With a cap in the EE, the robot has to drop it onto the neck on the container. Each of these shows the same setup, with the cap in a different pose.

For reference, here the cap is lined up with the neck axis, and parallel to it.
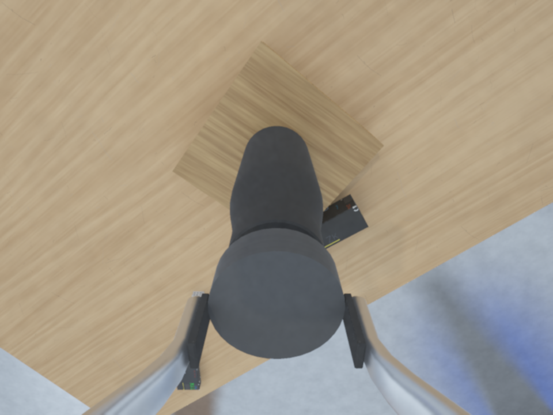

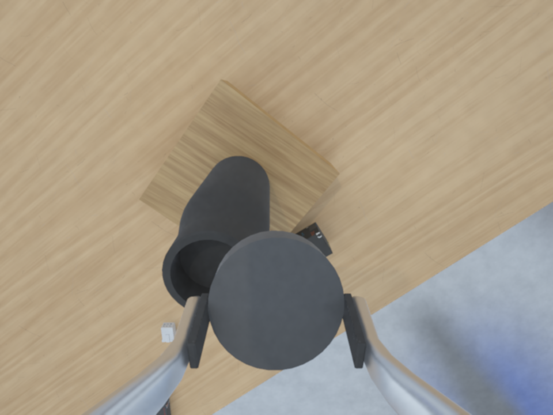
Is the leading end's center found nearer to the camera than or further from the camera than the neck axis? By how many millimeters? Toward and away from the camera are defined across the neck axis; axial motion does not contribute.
nearer, 6.6 mm
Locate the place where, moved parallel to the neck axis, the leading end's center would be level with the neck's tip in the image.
(274,269)

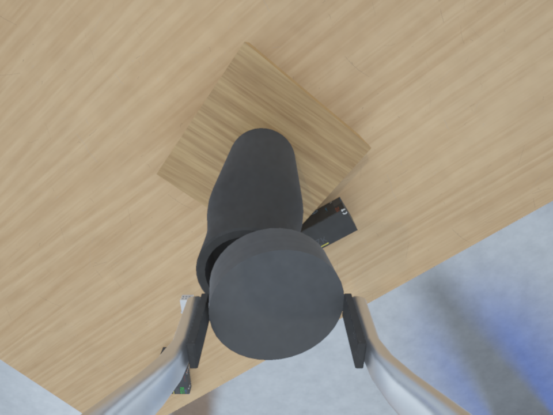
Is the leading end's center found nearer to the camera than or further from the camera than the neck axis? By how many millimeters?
nearer, 0.9 mm
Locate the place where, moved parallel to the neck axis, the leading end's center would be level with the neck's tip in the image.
(272,273)

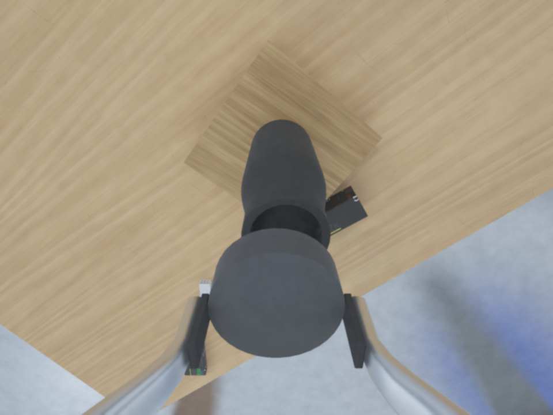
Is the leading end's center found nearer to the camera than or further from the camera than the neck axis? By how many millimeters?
further, 0.6 mm
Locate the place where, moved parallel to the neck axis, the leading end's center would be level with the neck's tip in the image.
(276,239)

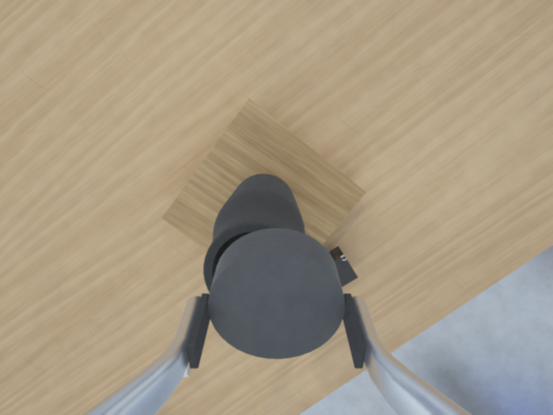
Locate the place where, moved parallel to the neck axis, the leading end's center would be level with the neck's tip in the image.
(276,273)

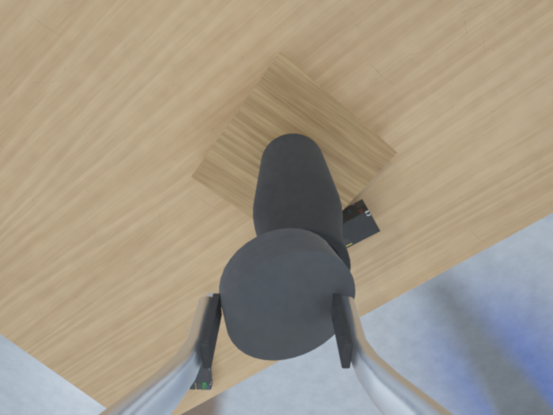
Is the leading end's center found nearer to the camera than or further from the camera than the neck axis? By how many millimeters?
nearer, 6.3 mm
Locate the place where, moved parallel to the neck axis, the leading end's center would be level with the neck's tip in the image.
(280,257)

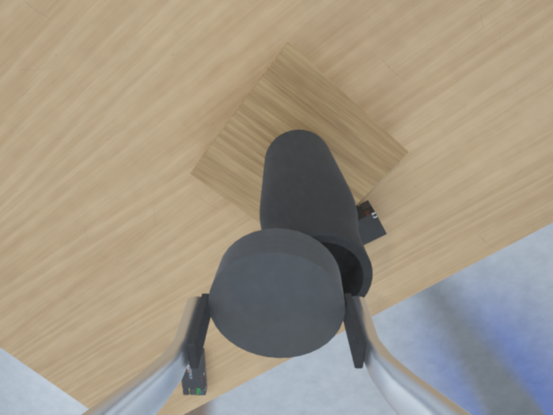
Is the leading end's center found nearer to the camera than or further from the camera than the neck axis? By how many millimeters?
nearer, 2.6 mm
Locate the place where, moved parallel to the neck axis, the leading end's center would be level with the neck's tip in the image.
(278,277)

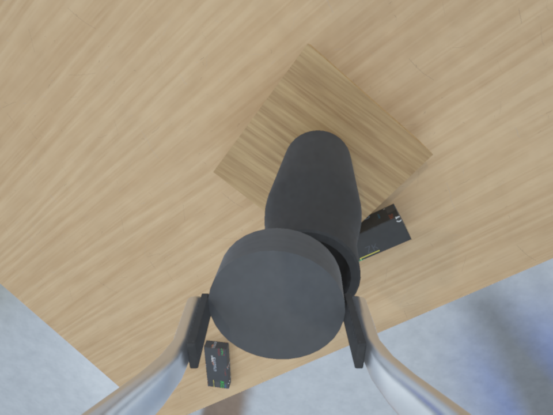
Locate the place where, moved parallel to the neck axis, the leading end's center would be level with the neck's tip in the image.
(281,273)
